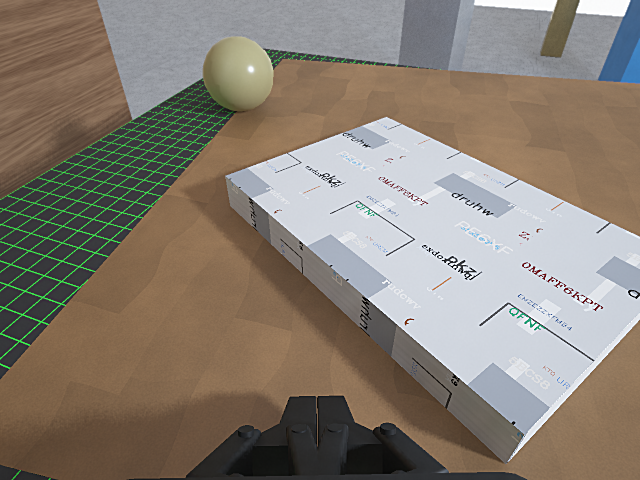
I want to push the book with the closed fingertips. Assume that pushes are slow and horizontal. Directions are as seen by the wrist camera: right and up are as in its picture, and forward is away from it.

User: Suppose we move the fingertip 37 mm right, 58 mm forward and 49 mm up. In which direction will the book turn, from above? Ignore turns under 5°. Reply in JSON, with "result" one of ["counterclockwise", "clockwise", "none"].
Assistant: {"result": "none"}

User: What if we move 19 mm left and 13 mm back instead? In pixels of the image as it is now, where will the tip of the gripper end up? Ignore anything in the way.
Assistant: (257, 436)
